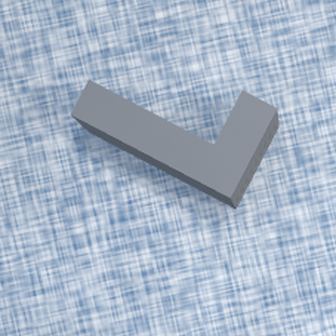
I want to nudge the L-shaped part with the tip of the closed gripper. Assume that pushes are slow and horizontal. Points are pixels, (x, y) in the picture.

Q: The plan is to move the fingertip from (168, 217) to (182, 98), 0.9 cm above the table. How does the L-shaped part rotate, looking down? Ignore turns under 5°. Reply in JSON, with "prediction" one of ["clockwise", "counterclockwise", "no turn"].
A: {"prediction": "clockwise"}
